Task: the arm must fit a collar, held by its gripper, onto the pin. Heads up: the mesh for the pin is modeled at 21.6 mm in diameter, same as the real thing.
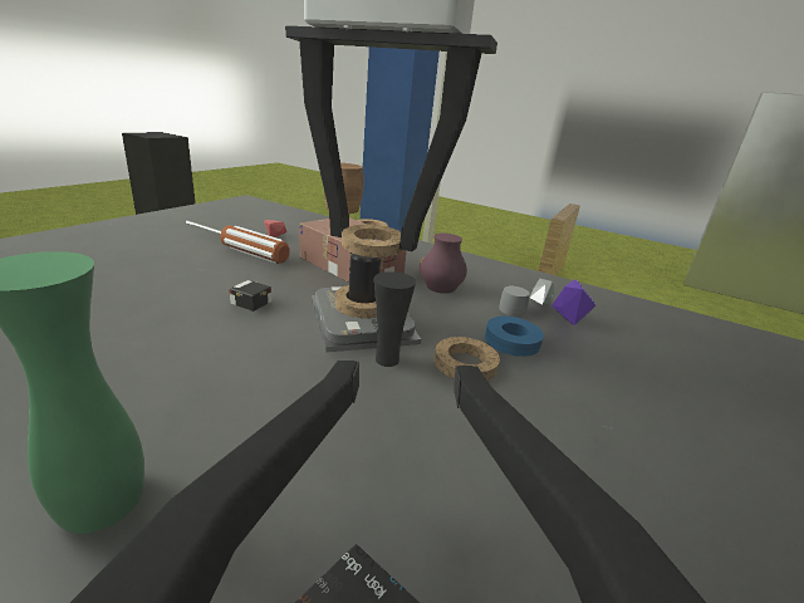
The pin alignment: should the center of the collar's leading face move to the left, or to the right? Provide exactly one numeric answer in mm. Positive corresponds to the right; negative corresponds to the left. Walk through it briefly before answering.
Bottom at [372, 245], pin at [365, 254]
Gap along the axis ≈ 9.7 mm
Pushed straight on, it lands at [371, 259]
Its miss has a component of 6.1 px to the right
Scale that way ≈ 1.44 px/mm
Offset = 6.1 / 1.44 = 4.2 mm
=> -4.2
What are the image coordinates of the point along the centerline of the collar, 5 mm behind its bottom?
[373, 238]
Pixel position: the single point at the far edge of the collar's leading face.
[373, 235]
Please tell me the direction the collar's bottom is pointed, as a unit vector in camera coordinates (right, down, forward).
[-0.09, 0.88, 0.47]
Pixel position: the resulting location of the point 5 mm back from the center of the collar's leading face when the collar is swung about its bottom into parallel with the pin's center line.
[373, 238]
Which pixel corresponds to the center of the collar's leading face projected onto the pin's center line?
[366, 241]
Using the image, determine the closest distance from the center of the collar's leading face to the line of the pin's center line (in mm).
9.7 mm
